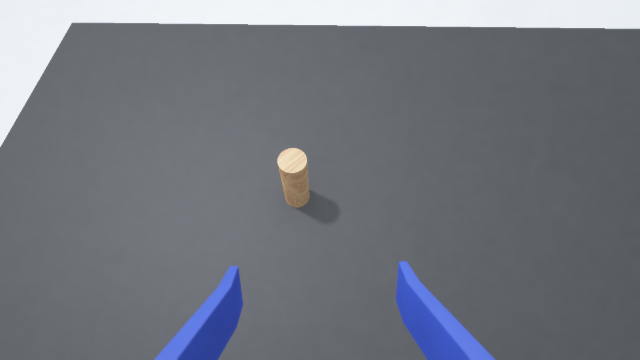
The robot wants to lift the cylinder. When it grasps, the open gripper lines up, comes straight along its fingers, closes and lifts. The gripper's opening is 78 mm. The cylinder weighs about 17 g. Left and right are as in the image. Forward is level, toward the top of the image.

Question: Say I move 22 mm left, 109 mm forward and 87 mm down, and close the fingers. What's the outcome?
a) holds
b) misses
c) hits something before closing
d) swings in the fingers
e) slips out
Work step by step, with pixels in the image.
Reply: Open fingertips: (250, 179) and (339, 176)
Their height above the table: 33 mm
Way in: clear.
The fingers overlap it by 27 mm from their tips.
Width at the pads: 23 mm
Once gripped, the pads press on it head-on.
Weight: about 17 g
Center of mass: (295, 180)
The pads can hold that.
Answer: a

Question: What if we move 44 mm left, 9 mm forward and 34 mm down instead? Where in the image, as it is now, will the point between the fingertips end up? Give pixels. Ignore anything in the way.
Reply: (246, 279)

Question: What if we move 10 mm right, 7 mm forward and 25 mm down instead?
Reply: (337, 279)

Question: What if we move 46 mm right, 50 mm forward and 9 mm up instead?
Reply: (403, 187)

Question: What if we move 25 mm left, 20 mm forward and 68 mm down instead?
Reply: (284, 274)

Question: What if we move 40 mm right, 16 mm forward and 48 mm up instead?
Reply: (418, 216)

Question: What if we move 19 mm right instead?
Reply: (358, 283)

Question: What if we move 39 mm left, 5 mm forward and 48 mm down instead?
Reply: (258, 291)

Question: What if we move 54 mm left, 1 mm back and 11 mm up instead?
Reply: (203, 280)
